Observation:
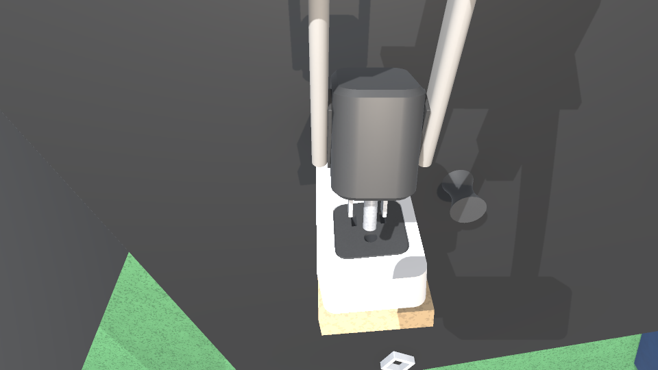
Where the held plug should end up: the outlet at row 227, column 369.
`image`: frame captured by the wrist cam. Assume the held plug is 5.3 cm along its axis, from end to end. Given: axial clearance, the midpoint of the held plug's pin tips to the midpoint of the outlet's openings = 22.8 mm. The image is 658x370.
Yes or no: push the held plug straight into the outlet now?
No. Tilt the held plug's back end 6.3 deg left and 15.9 deg toward the camera, pivoting on its tip. Shift the held plug 1.8 cm away from the camera. Then slide it straight in.
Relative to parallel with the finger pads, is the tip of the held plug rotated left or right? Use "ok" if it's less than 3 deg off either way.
ok
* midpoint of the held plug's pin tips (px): (367, 220)
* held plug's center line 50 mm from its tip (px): (374, 86)
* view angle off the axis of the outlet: 43.4 deg
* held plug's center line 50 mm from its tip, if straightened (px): (358, 103)
